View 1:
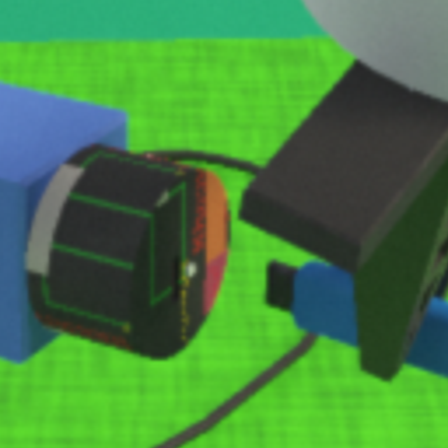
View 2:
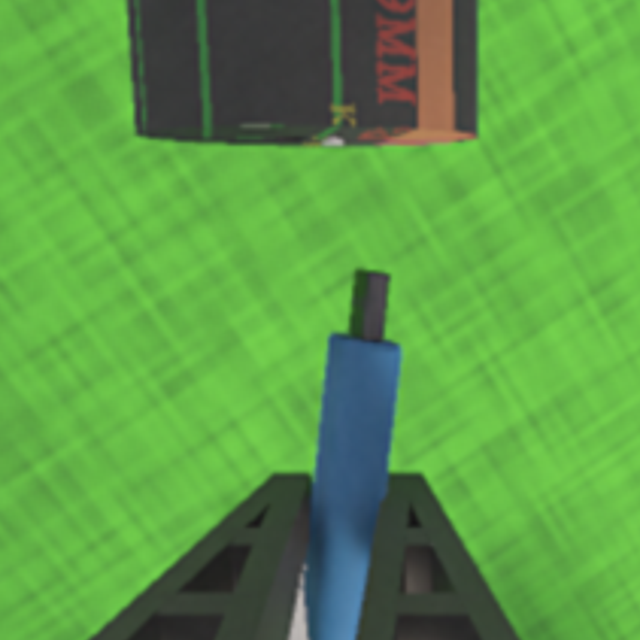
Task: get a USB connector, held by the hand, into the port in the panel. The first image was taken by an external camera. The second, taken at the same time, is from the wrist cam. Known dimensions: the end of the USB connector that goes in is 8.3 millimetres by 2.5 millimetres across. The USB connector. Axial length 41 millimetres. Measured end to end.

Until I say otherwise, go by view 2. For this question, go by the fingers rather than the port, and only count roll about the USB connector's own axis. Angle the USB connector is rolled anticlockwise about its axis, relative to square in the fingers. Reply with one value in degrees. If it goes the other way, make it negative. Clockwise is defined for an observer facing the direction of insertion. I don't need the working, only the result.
-18
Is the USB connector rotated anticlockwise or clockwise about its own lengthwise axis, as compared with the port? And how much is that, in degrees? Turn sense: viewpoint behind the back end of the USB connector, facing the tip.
clockwise, 4°
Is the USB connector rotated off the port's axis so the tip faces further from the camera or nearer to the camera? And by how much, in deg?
further, 2°
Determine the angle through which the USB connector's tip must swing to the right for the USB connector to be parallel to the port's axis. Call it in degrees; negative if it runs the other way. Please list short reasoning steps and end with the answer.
Tip at (372,270)
30 mm back along its center line: (341,552)
If it were straight, that would be at (378,549)
The difference has a component of 36.9 px to the left
At about 9.29 px/mm, that's 36.9 / 9.29 = 4.0 mm
Its back end leans asin(4.0 / 30) = 8° that way, so its tip points to the right
=> -8
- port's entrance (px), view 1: (176,279)
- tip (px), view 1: (269,282)
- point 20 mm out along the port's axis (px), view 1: (285,309)
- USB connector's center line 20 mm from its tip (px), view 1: (372,315)
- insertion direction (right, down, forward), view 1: [-0.79, -0.23, 0.56]
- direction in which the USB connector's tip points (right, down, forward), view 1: [-0.70, -0.26, 0.66]
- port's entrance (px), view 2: (290,138)
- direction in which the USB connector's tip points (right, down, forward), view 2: [0.13, -0.98, -0.18]
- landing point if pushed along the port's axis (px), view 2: (369,140)
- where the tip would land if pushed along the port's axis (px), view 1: (200,264)
